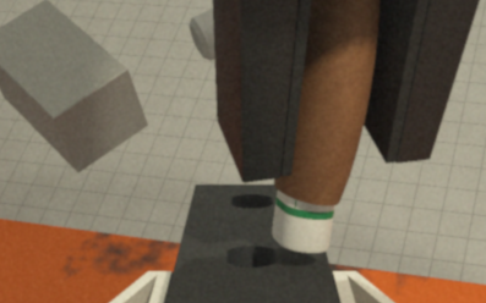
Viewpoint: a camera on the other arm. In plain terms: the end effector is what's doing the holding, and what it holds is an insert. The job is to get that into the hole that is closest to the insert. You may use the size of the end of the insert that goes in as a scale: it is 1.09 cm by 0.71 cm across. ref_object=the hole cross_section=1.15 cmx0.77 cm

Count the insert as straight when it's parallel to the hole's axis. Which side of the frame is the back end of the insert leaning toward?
Right
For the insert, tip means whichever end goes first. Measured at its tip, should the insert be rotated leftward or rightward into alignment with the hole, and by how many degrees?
Rightward, 7°
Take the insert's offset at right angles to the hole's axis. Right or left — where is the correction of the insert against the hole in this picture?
Left
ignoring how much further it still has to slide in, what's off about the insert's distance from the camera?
it's too close
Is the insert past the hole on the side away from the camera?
No
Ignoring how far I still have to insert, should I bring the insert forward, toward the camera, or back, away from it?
I should bring it back.
